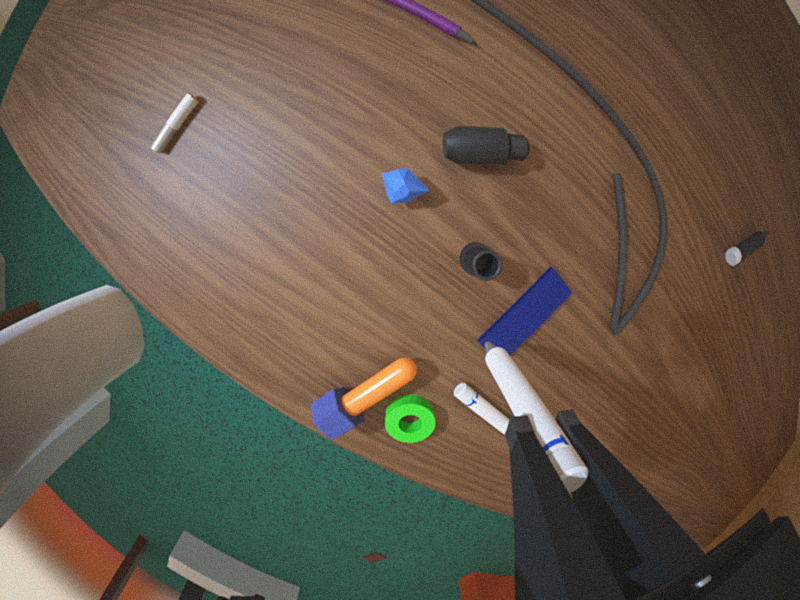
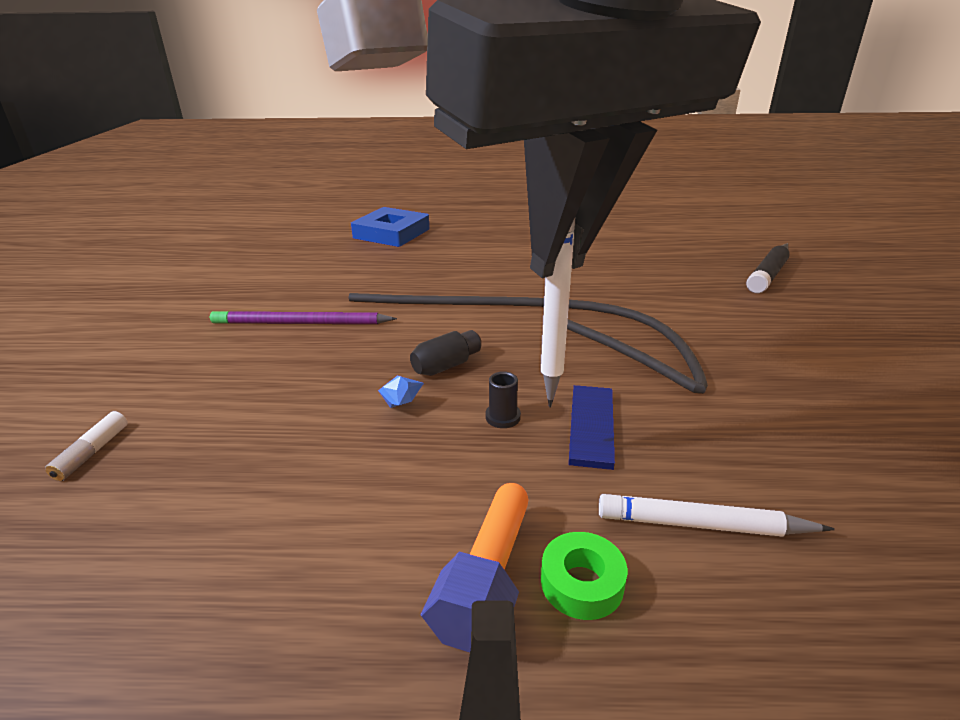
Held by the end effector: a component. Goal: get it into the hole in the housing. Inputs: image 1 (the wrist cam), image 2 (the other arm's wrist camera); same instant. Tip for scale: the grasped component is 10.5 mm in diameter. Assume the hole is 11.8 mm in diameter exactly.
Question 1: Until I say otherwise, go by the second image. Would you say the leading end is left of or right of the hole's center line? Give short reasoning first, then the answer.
Leading end at (549, 406), hole at (503, 379)
Gap along the axis ≈ 4.6 mm
Pushed straight in, it lands at (549, 414)
Its miss has a component of 47.1 px right
Scale that way ≈ 1.96 px/mm
Offset = 47.1 / 1.96 = 24.0 mm
So: right
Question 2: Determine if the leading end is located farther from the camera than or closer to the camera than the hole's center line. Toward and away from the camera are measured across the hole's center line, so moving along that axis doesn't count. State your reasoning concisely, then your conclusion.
The second image: leading end at (549, 406), hole at (503, 379)
The first image: leading end at (485, 340), hole at (487, 265)
Let g be the gap along the axis, d the offset away from the second image's camera, and s the offset to the right in the second image
s ≈ 24.0 mm
In the second image it looks -13.2 mm out along the axis: 0.83 g + 0.56 d - 0.03 s = -13.2
In the first image it looks 33.4 mm across the axis (down is positive): -0.98 d + 0.18 s = 33.4
Solving: g = 5.0 mm, d = -29.7 mm
So: closer
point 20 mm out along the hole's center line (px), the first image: (500, 273)
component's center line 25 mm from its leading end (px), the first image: (499, 361)
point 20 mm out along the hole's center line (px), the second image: (503, 346)
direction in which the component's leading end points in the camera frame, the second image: [0.01, 0.85, 0.53]
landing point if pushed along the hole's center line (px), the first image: (483, 337)
